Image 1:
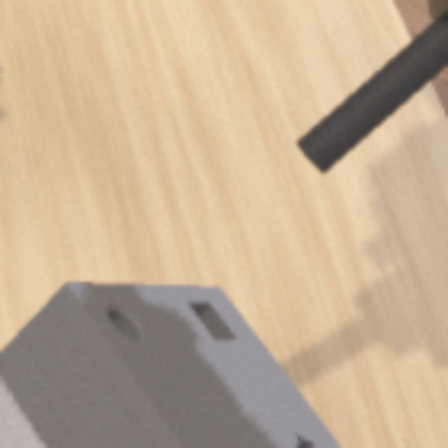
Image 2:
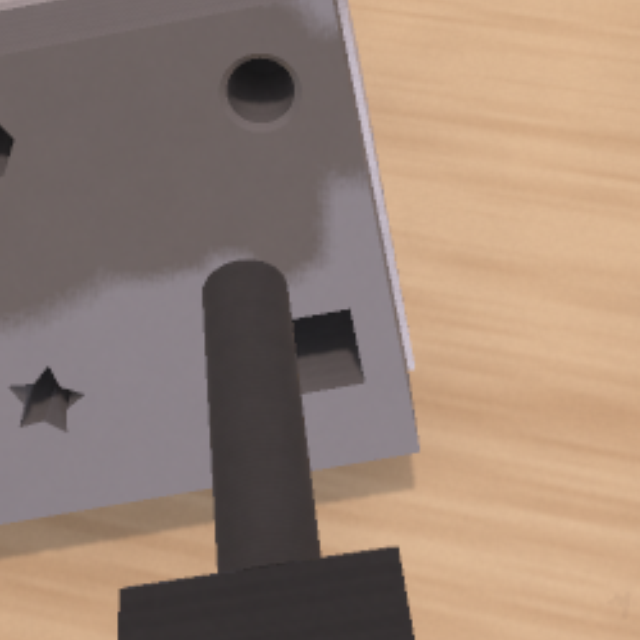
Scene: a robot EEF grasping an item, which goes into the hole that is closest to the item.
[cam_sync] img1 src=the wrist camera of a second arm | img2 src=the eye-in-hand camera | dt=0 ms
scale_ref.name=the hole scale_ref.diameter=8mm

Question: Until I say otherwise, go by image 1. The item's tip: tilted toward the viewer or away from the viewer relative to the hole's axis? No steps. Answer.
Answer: toward

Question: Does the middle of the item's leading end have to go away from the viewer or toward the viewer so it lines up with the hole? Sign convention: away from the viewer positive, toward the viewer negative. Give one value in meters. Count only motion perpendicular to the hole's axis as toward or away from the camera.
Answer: -0.0029

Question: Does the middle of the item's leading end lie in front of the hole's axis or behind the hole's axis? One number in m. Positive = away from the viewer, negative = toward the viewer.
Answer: +0.0029
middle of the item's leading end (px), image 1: (309, 158)
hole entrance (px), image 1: (127, 324)
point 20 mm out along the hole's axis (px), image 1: (198, 252)
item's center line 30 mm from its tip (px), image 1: (434, 49)
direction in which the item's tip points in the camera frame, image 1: [-0.75, 0.65, 0.14]
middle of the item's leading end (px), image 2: (245, 292)
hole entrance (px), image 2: (260, 93)
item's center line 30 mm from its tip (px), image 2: (270, 572)
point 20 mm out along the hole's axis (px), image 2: (256, 152)
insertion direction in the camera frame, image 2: [0.00, -0.32, 0.95]
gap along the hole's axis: 0.0458 m
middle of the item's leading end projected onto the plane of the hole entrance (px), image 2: (257, 123)
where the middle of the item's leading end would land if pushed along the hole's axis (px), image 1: (140, 328)
